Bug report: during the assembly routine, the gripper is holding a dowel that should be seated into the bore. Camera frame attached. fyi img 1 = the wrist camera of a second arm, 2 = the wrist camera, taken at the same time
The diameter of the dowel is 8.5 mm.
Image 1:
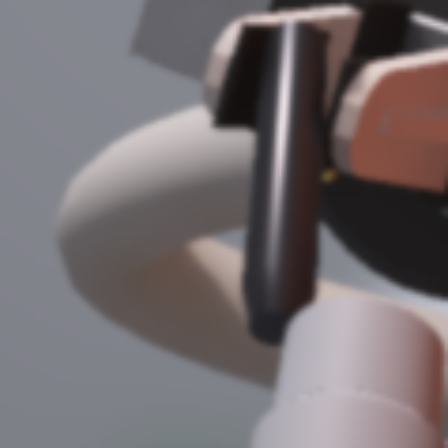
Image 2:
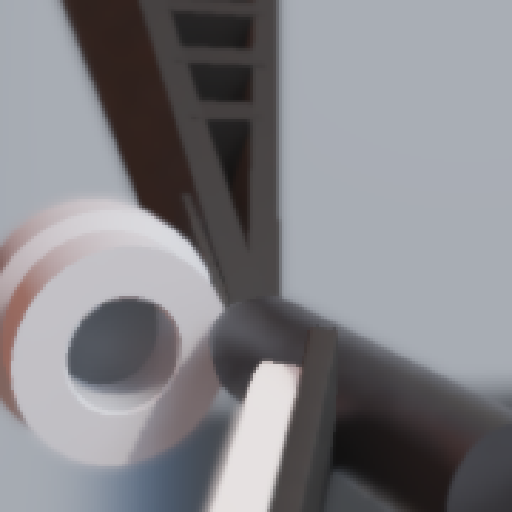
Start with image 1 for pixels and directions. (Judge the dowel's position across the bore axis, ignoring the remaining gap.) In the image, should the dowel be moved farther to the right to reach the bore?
Yes
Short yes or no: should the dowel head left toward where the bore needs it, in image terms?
No
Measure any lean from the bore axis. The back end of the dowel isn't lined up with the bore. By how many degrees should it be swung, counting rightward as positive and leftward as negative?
+6°
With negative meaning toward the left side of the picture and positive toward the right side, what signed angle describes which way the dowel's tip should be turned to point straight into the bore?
-6°
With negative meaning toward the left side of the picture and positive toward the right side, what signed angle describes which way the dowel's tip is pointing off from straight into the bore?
+6°
